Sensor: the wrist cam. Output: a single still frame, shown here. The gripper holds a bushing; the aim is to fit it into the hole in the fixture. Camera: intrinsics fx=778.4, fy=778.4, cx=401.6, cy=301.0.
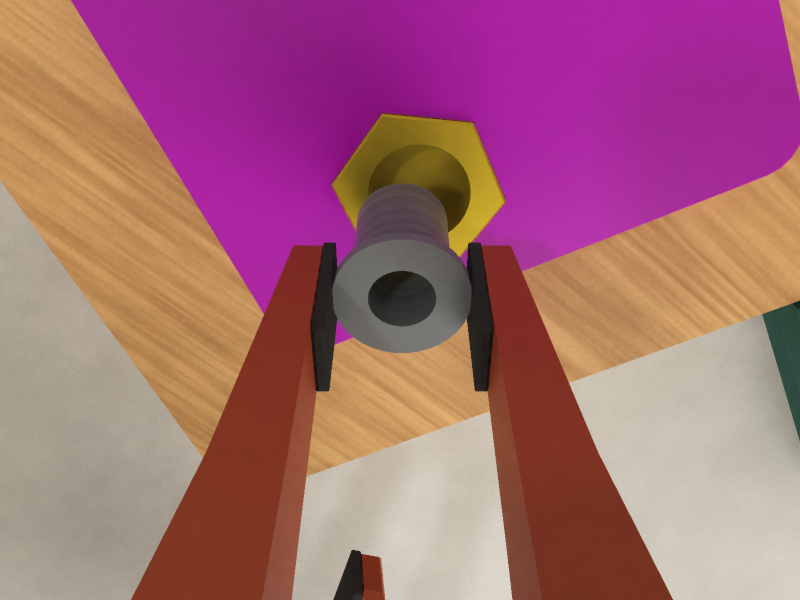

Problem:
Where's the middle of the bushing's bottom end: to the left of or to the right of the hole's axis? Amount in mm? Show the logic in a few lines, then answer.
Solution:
Leading end at (402, 223), hole at (419, 194)
Gap along the axis ≈ 6.0 mm
Pushed straight in, it lands at (402, 210)
Its miss has a component of 17.5 px to the left
Scale that way ≈ 5.53 px/mm
Offset = 17.5 / 5.53 = 3.2 mm
Final answer: Left, 3.2 mm
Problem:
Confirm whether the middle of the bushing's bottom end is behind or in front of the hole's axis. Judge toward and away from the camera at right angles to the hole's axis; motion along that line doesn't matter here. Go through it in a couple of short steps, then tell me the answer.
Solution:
Leading end at (402, 223), hole at (419, 194)
Gap along the axis ≈ 6.0 mm
Pushed straight in, it lands at (402, 210)
Its miss has a component of 16.2 px away from the viewer
Scale that way ≈ 5.2 px/mm
Offset = 16.2 / 5.2 = 3.1 mm
Final answer: Behind
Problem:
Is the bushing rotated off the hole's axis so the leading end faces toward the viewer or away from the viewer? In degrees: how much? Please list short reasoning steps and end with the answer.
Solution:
If it were straight, the bushing would be seen about 23° from end-on
It's seen about 31° from end-on
Its back end leans 31 - 23 = 8° away from the viewer, so its leading end points toward the viewer
Final answer: Toward, 8°
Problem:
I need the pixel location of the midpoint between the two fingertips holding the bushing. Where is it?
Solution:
(402, 271)
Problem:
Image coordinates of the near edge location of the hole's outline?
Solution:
(418, 144)
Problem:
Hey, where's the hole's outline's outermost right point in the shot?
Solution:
(470, 193)
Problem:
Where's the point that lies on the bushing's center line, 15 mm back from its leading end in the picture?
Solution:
(402, 271)
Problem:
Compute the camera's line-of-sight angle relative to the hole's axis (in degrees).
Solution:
21°
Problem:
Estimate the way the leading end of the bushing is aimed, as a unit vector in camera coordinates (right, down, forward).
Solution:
[0.00, -0.59, 0.81]
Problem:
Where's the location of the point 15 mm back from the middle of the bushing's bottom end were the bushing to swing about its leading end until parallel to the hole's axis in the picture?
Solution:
(401, 260)
